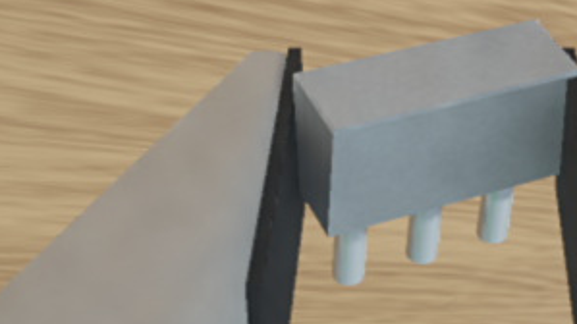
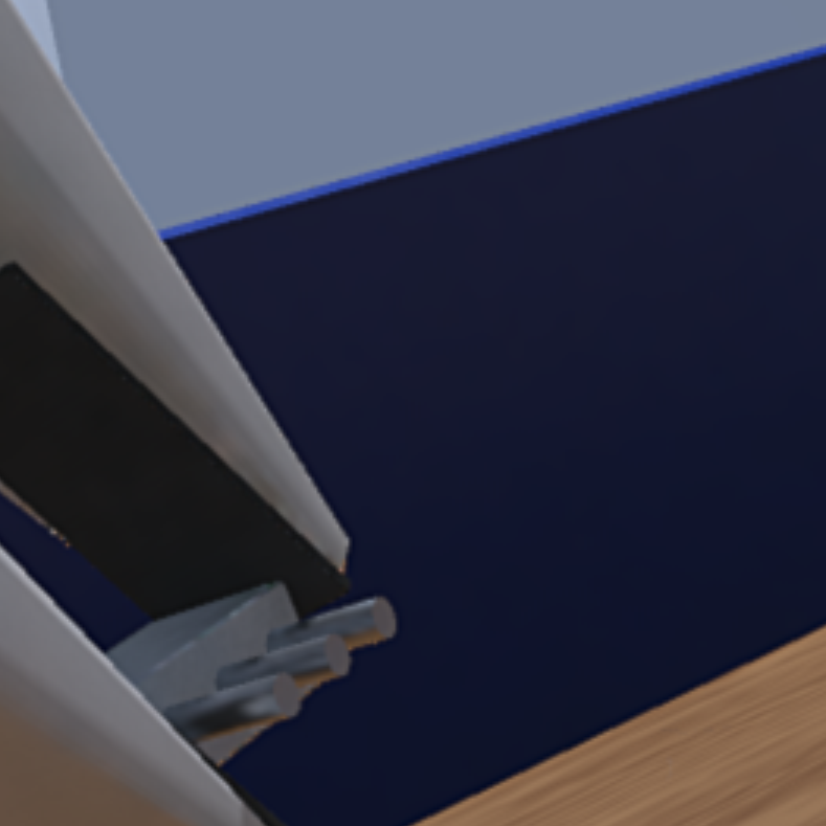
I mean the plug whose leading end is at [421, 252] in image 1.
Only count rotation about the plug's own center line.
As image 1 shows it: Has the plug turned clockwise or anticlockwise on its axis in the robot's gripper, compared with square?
Anticlockwise
